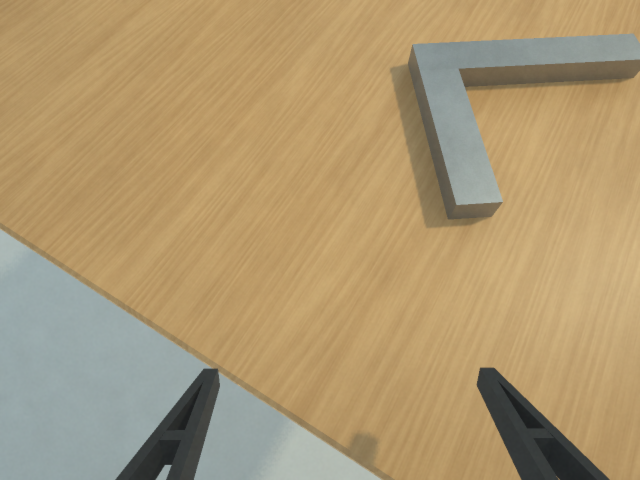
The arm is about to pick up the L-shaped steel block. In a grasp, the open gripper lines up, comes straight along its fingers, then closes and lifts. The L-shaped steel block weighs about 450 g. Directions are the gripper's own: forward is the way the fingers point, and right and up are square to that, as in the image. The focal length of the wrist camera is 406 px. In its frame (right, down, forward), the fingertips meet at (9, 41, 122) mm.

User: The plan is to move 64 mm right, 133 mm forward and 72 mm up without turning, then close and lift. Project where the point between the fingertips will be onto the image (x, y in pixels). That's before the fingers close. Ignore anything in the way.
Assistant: (453, 95)

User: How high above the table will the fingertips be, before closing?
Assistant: 7 mm

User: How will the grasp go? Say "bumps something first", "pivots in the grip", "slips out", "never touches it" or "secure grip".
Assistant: secure grip
